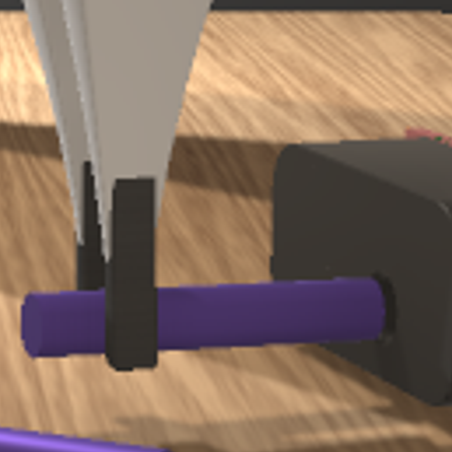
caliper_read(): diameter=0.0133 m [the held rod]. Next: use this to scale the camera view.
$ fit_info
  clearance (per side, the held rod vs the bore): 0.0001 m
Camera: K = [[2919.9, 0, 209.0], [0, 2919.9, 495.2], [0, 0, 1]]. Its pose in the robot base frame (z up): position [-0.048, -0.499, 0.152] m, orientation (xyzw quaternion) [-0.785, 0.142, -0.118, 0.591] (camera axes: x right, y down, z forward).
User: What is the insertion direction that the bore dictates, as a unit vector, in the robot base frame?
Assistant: [1.00, 0.00, 0.00]
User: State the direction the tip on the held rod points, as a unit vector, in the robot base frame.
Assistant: [1.00, 0.03, -0.02]
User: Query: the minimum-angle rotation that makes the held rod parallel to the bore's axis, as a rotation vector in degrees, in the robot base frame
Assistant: [0, -1, -2]
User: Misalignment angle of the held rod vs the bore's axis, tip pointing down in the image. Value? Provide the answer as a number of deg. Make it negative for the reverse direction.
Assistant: 0.9
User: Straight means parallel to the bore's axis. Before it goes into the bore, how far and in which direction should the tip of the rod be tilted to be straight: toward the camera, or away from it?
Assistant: 2.2° toward the camera
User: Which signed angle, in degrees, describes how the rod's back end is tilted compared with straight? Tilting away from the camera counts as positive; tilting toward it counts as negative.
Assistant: -2.2°
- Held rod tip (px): (370, 309)
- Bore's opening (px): (381, 308)
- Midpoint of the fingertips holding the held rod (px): (116, 355)
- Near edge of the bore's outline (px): (394, 307)
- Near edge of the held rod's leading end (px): (384, 308)
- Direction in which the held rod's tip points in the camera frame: [0.92, -0.07, 0.39]
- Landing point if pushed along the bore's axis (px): (381, 308)
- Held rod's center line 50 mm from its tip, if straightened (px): (151, 323)
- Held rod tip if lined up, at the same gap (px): (370, 309)
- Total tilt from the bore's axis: 2.4°
